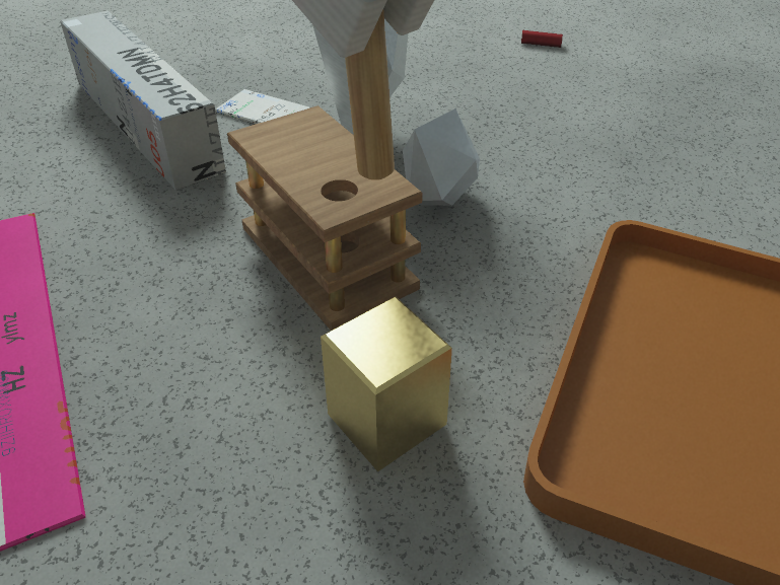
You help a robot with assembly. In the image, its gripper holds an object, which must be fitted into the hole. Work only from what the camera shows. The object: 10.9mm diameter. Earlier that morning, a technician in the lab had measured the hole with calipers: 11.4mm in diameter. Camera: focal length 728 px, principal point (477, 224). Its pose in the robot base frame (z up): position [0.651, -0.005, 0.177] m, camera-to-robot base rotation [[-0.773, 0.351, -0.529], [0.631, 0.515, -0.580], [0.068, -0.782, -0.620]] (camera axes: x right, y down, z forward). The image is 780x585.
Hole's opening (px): (339, 190)
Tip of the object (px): (376, 172)
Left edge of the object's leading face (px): (363, 173)
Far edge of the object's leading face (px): (375, 164)
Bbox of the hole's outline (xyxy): [320, 179, 357, 201]
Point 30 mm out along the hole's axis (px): (334, 104)
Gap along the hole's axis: 11 mm
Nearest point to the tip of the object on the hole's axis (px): (337, 159)
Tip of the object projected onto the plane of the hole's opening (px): (377, 203)
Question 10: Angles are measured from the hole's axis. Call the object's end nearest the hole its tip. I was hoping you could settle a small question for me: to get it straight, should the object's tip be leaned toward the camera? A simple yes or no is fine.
Yes
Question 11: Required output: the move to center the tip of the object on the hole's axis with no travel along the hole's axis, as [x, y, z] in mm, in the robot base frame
[6.0, -12.0, 0.0]
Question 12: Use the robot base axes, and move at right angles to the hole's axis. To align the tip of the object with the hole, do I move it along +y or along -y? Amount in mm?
-y, 12 mm
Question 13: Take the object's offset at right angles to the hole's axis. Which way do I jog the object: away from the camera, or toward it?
away
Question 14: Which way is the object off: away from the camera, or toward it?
toward
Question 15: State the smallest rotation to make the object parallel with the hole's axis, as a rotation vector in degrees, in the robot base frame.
[1, -4, 0]
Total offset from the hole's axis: 13 mm
